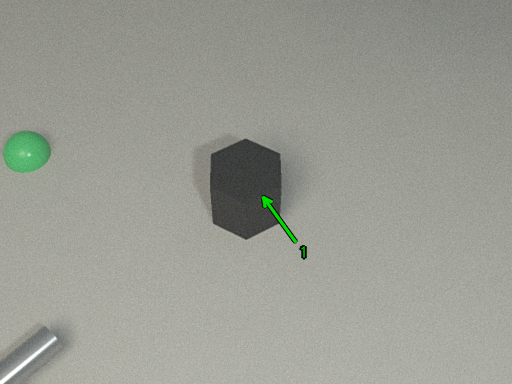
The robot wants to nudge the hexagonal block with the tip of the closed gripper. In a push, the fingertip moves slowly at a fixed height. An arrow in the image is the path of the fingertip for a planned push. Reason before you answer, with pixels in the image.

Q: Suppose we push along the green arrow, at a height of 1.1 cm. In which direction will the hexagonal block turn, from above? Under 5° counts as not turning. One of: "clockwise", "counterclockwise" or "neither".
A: Center of mass: (245, 189)
Path: (295, 241) to (263, 197)
Looking along the push, its line passes 0.9 cm right of the center of mass.
Pushing on the right turns it counterclockwise.
Answer: counterclockwise
